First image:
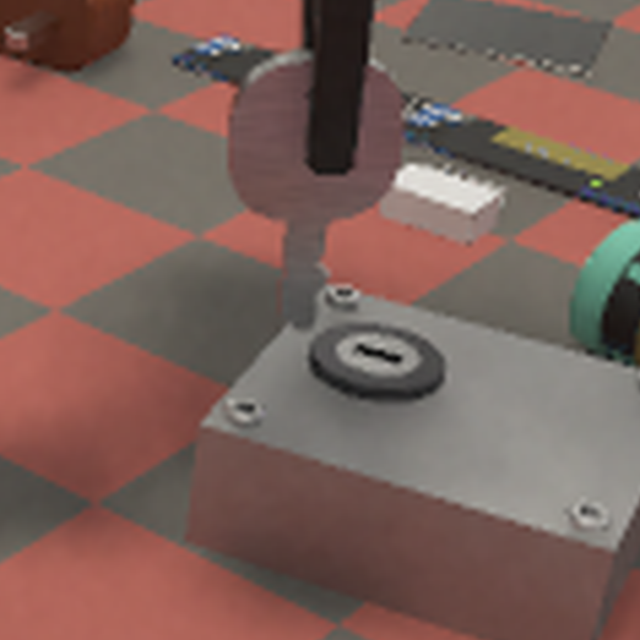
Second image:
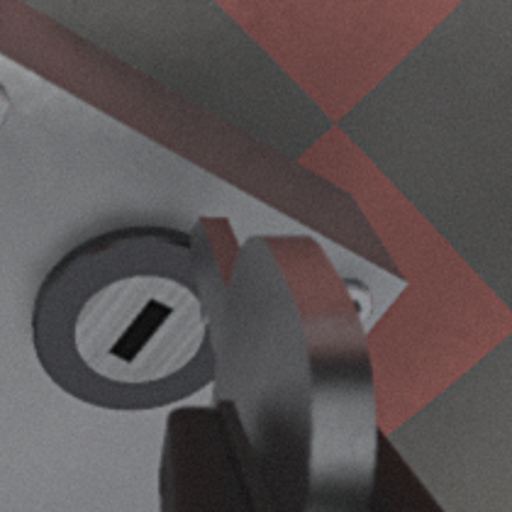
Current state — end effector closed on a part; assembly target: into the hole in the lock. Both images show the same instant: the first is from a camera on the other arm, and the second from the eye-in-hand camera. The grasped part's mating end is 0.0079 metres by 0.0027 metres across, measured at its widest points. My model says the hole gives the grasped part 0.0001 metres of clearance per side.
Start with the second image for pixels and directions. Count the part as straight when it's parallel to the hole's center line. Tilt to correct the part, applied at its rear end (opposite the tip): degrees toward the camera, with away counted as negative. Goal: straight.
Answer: -5°

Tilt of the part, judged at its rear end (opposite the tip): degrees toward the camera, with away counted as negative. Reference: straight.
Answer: 5°

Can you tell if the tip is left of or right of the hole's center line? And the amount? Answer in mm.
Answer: right, 8.6 mm

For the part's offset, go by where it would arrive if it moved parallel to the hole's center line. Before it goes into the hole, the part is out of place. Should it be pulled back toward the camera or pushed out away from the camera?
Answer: Pushed out

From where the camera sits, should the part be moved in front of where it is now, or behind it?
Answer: behind

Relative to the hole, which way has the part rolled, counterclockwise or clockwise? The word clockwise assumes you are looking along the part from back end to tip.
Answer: counterclockwise

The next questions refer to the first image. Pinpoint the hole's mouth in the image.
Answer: (378, 354)

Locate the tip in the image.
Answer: (302, 326)

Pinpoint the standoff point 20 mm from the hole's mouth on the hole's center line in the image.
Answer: (397, 245)

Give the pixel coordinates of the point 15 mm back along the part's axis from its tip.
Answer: (307, 246)

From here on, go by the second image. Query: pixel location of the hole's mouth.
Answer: (140, 331)

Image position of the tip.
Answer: (204, 240)

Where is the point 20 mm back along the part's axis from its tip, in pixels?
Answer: (240, 342)

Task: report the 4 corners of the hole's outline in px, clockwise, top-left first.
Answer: (150, 297), (174, 309), (130, 363), (106, 352)

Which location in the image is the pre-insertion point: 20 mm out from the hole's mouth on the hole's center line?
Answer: (162, 454)

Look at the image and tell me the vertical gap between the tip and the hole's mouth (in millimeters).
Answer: 2.1 mm

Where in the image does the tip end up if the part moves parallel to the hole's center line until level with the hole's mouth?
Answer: (200, 230)

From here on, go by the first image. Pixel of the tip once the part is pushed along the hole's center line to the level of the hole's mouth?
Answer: (300, 337)
